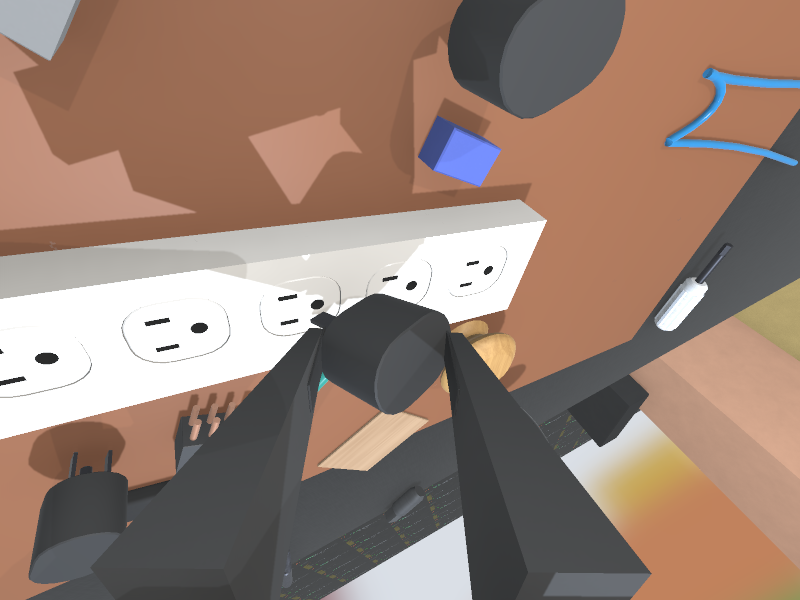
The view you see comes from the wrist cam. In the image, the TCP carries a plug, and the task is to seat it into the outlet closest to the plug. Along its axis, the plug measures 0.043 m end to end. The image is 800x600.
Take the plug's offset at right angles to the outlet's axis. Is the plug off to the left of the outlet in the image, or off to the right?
It's off to the right.
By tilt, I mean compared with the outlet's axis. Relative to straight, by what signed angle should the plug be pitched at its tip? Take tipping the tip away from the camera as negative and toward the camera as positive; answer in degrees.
+14°
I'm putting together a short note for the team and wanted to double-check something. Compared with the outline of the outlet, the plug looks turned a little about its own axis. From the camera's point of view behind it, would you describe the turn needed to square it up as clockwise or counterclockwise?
Clockwise
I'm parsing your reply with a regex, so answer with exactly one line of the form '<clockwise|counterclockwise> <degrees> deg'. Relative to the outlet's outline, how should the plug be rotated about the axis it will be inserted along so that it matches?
clockwise 5 deg
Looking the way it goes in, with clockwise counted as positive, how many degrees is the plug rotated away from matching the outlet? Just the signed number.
-5
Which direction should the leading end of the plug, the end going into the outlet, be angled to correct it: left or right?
right
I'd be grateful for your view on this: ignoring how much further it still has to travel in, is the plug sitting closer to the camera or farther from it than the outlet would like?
farther
